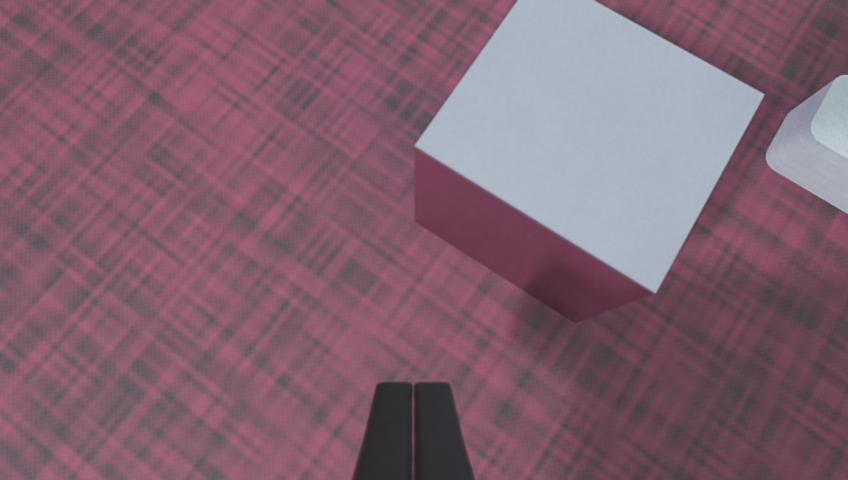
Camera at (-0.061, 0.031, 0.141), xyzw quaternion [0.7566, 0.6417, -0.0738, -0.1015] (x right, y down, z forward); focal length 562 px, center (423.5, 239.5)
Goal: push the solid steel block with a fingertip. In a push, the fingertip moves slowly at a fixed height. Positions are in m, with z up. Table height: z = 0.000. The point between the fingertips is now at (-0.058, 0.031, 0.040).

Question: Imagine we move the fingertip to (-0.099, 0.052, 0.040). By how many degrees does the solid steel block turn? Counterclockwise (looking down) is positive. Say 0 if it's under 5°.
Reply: -14

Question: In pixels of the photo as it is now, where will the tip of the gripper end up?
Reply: (485, 166)
